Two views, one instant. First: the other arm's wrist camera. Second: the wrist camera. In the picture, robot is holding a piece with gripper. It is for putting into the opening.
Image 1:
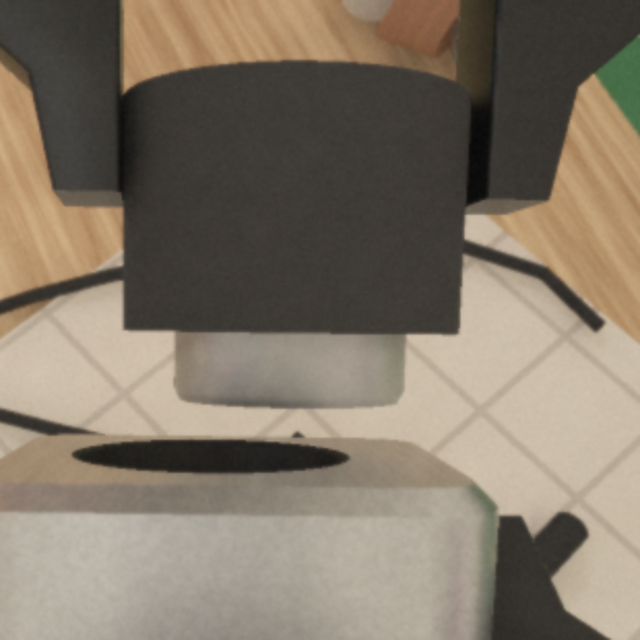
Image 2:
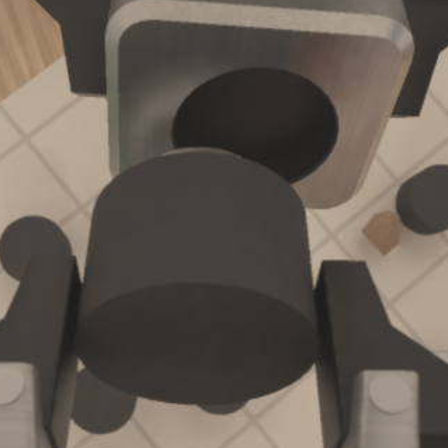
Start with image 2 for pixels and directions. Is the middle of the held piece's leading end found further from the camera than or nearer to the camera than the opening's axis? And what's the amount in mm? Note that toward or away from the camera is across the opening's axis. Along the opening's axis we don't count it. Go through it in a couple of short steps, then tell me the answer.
Image 2: leading end at [199, 196], opening at [254, 135]
Image 1: leading end at [287, 400], opening at [210, 454]
Let g be the gap along the axis, d the offset away from image 2's camera, and s the offset to the right in image 2
s ≈ -8.5 mm
In image 2 it looks 8.8 mm out along the axis: 0.68 g + 0.73 d + 0.04 s = 8.8
In image 1 it looks 5.4 mm out along the axis: 0.99 g + 0.12 d - 0.01 s = 5.4
Solving: g = 4.3 mm, d = 8.5 mm
=> 8.5 mm further

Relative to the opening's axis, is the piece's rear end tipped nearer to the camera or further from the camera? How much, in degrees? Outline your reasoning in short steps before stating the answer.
Leading end at [199, 196]
20 mm back along its center line: [197, 303]
If it were straight, that would be at [197, 303]
The difference has a component of 0.0 px further from the camera
At about 3.99 px/mm, that's 0.0 / 3.99 = 0.0 mm
Its rear end leans asin(0.0 / 20) = 0° that way
=> 0°
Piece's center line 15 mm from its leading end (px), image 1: [291, 243]
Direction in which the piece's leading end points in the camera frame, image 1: [-0.01, 0.99, 0.17]
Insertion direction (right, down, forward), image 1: [-0.01, 0.99, 0.17]
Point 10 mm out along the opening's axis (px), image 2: [256, 184]
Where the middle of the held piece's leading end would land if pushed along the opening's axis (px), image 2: [200, 176]
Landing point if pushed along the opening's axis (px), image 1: [286, 443]
